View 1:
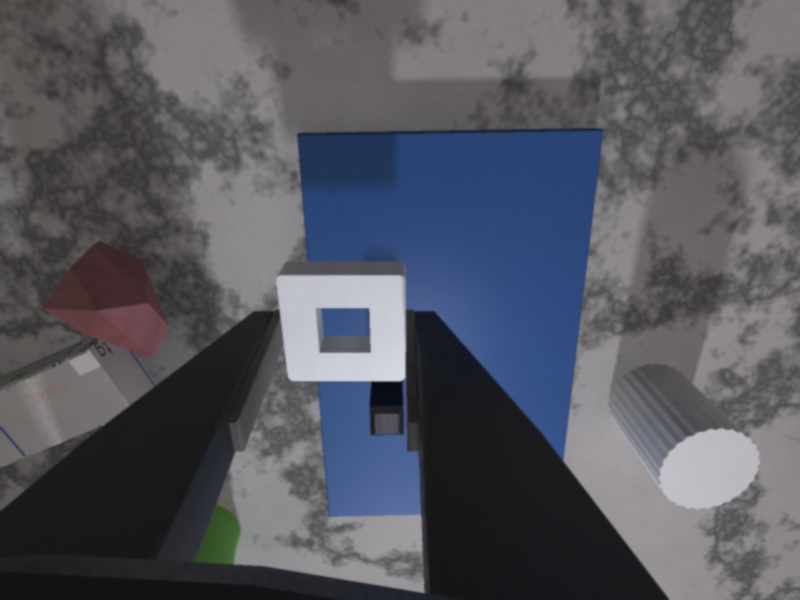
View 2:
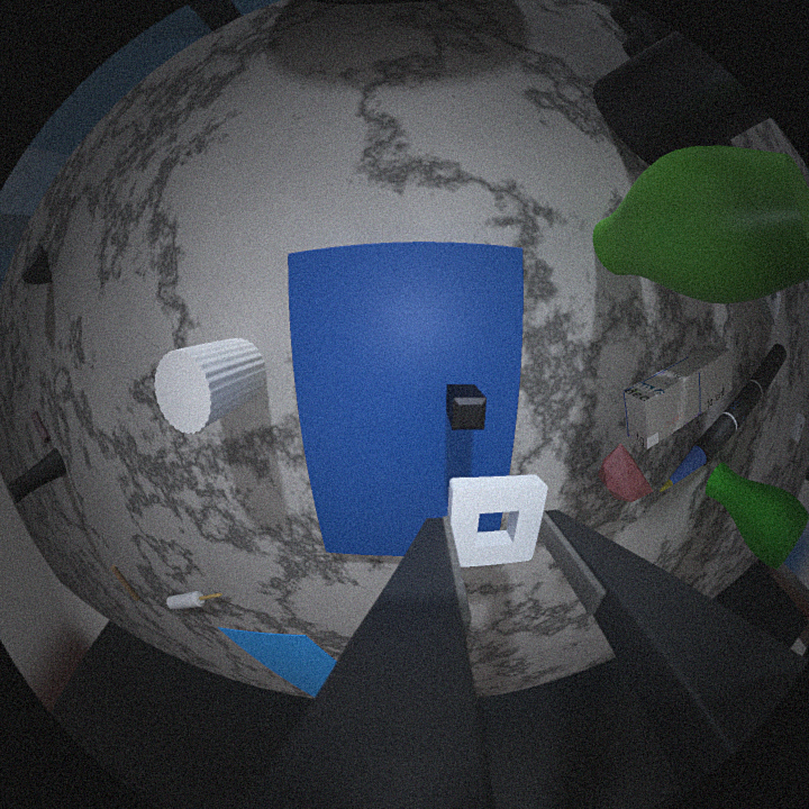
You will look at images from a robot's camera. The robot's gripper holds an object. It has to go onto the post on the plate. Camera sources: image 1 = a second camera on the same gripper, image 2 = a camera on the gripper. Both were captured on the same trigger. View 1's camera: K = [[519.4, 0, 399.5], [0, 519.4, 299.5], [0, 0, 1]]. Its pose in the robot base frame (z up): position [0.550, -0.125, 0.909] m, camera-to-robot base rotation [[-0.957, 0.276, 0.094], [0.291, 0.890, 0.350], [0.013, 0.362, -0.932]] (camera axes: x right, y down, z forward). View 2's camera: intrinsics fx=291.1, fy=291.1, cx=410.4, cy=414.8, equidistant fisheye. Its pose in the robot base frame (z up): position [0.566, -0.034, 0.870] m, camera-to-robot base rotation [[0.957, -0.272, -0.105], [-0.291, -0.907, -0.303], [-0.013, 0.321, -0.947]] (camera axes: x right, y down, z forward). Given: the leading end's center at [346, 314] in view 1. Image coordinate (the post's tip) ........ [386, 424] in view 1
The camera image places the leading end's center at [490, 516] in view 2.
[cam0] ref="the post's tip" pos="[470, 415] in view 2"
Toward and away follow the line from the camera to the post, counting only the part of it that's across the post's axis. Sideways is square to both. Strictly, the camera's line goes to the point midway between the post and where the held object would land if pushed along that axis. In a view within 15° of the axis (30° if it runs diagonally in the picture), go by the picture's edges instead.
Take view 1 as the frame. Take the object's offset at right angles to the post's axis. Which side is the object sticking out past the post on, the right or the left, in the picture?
left
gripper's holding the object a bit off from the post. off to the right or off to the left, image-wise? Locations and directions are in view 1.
to the left
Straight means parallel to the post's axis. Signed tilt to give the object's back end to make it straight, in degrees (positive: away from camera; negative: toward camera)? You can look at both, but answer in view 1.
-7°
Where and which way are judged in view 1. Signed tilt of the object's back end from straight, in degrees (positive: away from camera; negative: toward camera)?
+7°
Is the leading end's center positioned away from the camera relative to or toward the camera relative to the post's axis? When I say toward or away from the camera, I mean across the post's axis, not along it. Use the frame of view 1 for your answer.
Toward
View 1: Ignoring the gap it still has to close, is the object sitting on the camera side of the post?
Yes
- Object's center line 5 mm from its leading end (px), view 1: [344, 326]
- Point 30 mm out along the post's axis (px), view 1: [385, 522]
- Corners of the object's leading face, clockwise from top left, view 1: [282, 261], [405, 261], [404, 362], [294, 362]
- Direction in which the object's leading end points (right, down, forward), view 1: [0.00, -0.47, 0.88]
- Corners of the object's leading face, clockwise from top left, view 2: [449, 477], [538, 473], [524, 546], [444, 552]
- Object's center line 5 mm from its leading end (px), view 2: [495, 526]
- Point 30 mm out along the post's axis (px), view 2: [507, 485]
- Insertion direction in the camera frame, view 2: [0.01, -0.32, 0.95]
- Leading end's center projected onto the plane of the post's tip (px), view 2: [489, 512]
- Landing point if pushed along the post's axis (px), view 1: [347, 311]
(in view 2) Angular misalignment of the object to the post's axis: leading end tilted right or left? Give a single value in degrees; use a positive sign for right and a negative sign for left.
-4
